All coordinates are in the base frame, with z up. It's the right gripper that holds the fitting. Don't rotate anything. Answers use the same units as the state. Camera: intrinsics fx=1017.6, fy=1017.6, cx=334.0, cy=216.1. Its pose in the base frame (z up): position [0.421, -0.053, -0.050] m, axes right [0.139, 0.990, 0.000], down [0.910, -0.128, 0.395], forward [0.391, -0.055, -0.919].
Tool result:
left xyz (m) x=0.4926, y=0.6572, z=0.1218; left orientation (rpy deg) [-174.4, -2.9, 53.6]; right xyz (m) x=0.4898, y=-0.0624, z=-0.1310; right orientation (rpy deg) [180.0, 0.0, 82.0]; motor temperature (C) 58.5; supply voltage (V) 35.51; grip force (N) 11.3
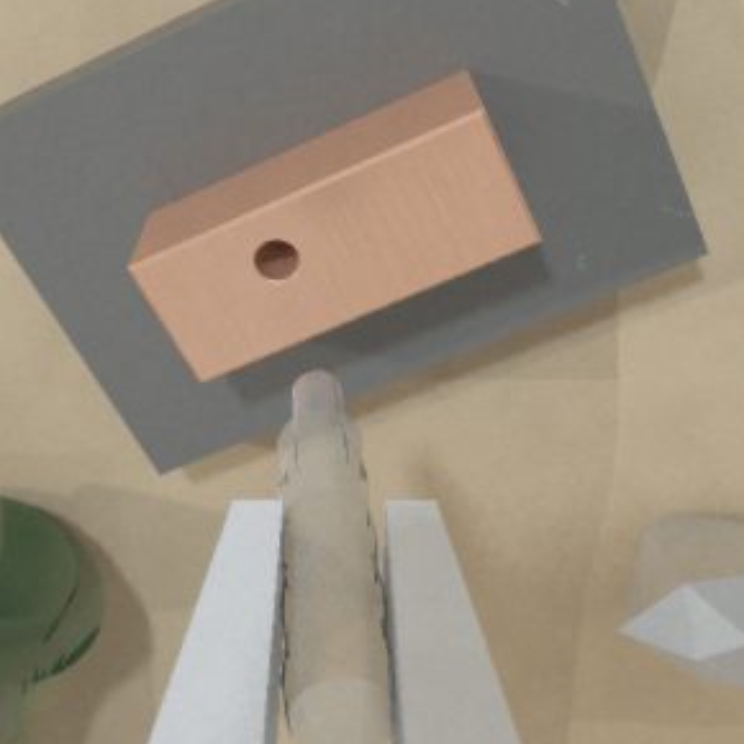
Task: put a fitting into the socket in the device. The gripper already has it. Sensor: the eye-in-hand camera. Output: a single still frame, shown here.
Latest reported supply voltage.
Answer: 35.51 V
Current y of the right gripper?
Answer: -0.0624
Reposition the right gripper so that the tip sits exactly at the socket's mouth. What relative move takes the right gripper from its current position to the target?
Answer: x=-0.0039, y=-0.0061, z=-0.0309
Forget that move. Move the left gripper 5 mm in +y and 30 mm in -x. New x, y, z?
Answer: x=0.4626, y=0.6622, z=0.1218
